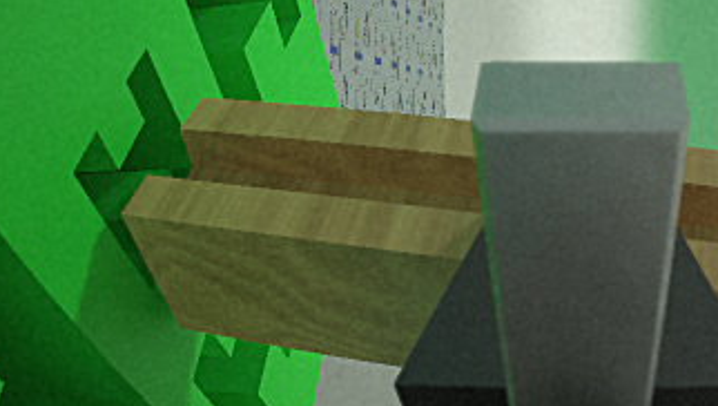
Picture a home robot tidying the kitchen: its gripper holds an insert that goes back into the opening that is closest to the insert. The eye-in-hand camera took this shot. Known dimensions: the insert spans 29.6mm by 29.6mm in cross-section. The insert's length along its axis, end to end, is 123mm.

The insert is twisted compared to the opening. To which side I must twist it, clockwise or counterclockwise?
Counterclockwise
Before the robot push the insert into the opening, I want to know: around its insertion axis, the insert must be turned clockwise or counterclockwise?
Counterclockwise
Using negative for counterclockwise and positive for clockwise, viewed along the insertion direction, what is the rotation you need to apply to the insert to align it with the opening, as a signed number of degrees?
-4°
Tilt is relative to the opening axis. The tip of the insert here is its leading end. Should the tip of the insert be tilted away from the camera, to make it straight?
No
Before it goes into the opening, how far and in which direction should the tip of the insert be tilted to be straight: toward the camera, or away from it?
2° toward the camera
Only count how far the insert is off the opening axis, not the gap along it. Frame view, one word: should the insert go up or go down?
up
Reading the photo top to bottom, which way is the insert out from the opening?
Toward the bottom
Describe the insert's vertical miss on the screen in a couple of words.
Too far down
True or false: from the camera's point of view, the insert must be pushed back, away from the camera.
False
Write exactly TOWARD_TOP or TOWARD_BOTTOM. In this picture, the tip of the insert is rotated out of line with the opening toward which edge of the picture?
TOWARD_TOP
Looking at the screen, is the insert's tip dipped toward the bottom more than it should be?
No
